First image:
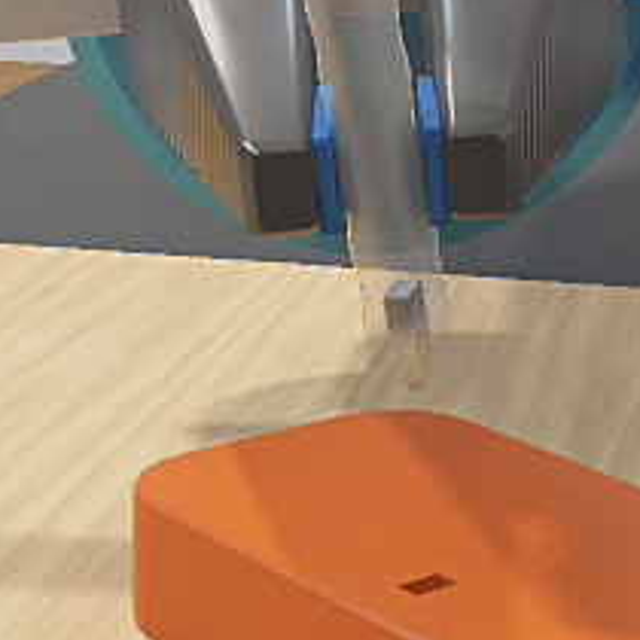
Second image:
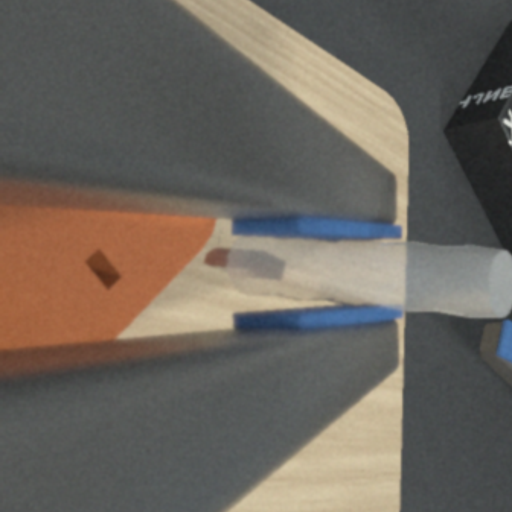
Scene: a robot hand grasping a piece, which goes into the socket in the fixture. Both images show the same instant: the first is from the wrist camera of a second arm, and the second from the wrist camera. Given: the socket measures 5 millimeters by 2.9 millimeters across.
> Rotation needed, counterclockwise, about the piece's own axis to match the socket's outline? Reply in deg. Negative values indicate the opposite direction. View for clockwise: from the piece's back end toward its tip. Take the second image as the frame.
-35
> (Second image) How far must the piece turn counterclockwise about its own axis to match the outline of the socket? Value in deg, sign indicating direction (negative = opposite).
-35
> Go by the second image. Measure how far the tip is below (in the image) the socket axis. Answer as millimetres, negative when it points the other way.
1.3
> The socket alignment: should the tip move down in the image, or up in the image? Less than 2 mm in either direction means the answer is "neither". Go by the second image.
neither
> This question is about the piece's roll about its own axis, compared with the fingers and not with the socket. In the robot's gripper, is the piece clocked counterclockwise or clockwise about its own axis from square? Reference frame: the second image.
clockwise
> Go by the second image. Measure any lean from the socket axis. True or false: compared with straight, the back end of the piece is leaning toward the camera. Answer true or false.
false
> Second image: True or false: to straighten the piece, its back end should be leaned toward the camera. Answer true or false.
true
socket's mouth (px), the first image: (427, 584)
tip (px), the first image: (418, 385)
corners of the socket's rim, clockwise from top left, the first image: (396, 586), (438, 573), (458, 583), (416, 596)
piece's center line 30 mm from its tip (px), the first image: (362, 63)
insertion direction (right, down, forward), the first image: [-0.04, 0.98, 0.21]
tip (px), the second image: (211, 261)
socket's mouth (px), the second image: (103, 269)
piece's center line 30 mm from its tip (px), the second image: (425, 277)
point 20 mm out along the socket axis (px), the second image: (213, 249)
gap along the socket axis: 19.2 mm
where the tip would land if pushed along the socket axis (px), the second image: (105, 278)
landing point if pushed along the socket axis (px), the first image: (413, 585)
